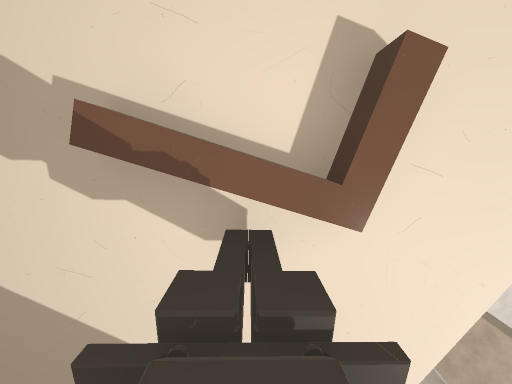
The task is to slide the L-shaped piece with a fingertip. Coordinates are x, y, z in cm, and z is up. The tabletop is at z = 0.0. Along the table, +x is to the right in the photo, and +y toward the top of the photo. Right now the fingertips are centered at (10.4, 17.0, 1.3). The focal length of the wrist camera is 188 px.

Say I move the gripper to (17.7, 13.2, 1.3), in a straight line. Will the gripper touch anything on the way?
No.

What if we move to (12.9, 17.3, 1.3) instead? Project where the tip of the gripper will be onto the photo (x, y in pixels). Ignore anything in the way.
(288, 241)
